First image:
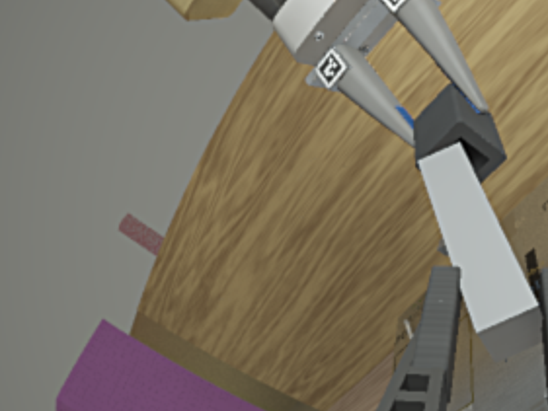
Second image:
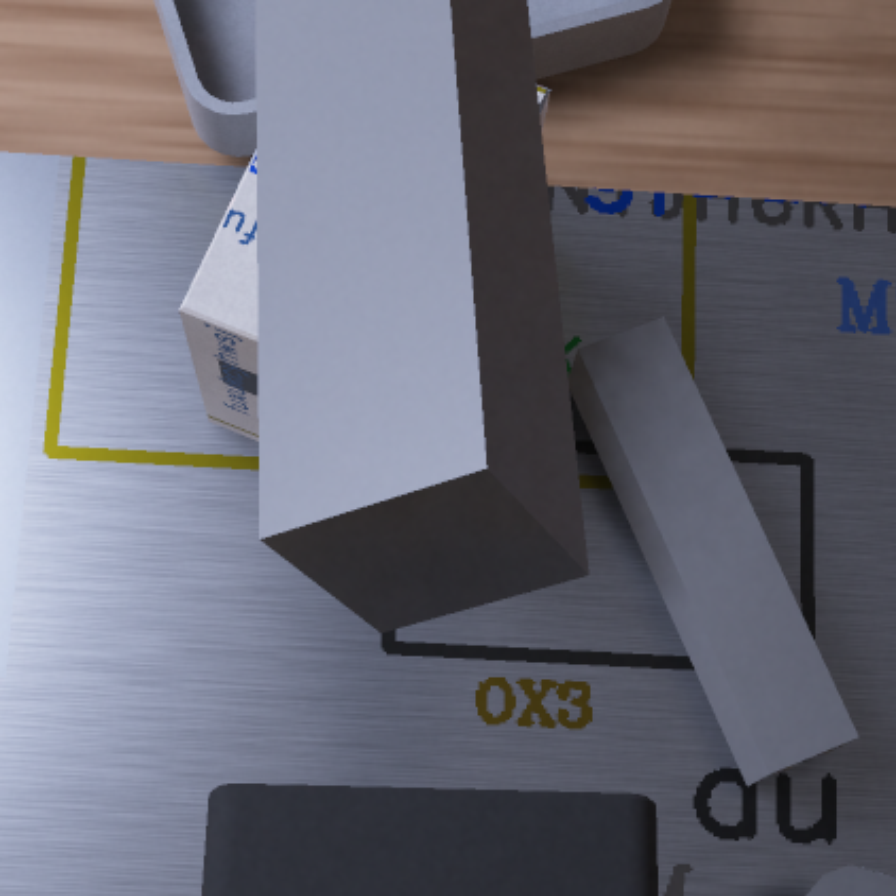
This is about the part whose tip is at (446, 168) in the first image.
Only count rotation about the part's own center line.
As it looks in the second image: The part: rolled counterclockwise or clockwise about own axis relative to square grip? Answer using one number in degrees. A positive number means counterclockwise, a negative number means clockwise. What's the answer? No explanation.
-18

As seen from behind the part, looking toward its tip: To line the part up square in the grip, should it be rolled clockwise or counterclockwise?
clockwise

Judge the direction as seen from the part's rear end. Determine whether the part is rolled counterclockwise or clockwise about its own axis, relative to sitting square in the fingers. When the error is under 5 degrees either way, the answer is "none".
counterclockwise
